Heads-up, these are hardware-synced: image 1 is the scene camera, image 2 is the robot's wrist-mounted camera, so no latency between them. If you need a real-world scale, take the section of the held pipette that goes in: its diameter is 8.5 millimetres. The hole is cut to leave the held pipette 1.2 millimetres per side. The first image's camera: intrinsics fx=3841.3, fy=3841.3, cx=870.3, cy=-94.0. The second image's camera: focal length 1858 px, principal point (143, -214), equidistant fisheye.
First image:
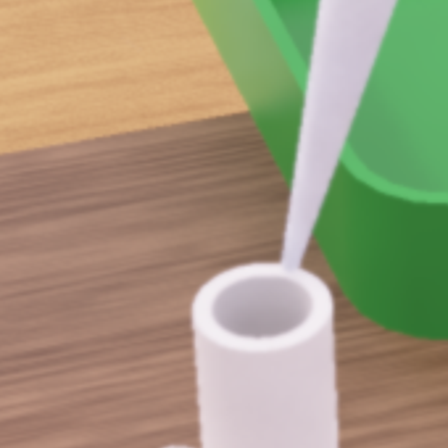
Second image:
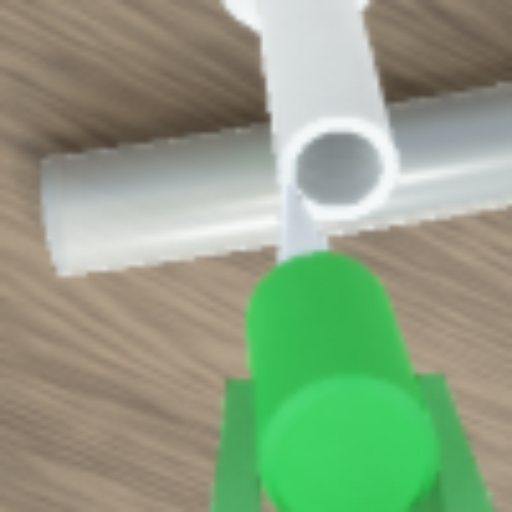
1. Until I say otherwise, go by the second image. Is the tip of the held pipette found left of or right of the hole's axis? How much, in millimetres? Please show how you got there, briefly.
Leading end at (289, 190), hole at (338, 169)
Gap along the axis ≈ 0.8 mm
Pushed straight in, it lands at (289, 186)
Its miss has a component of 51.5 px left
Scale that way ≈ 8.27 px/mm
Offset = 51.5 / 8.27 = 6.2 mm
Answer: left, 6.2 mm
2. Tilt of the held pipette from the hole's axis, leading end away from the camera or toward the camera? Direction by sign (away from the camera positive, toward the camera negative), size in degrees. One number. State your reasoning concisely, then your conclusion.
If it were straight, the held pipette would be seen about 30° from end-on
It's seen about 14° from end-on
Its back end leans 30 - 14 = 16° toward the camera, so its leading end points away from the camera
Answer: 16
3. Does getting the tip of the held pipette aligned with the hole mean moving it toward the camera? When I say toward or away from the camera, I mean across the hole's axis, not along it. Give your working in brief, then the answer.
The second image: leading end at (289, 190), hole at (338, 169)
The first image: leading end at (289, 267), hole at (262, 306)
Let g be the gap along the axis, d the offset away from the second image's camera, and s the offset to the right in the second image
s ≈ -6.2 mm
In the second image it looks 1.3 mm out along the axis: 0.5 g + 0.87 d + 0.02 s = 1.3
In the first image it looks 4.0 mm out along the axis: 0.78 g + 0.41 d - 0.48 s = 4.0
Solving: g = 0.6 mm, d = 1.3 mm
Answer: yes
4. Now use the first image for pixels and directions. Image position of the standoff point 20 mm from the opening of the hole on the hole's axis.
(253, 156)
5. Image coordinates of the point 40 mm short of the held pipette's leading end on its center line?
(354, 11)
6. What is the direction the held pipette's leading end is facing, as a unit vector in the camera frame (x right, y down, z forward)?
[-0.26, 0.71, 0.66]
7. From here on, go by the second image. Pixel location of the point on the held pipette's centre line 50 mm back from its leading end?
(317, 314)
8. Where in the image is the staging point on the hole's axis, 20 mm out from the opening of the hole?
(354, 257)
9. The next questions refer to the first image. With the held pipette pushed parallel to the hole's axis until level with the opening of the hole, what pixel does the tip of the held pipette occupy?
(289, 272)
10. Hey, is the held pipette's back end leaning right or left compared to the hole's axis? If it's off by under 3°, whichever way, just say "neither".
right
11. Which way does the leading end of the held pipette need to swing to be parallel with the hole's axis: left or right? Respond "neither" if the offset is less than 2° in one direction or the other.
right
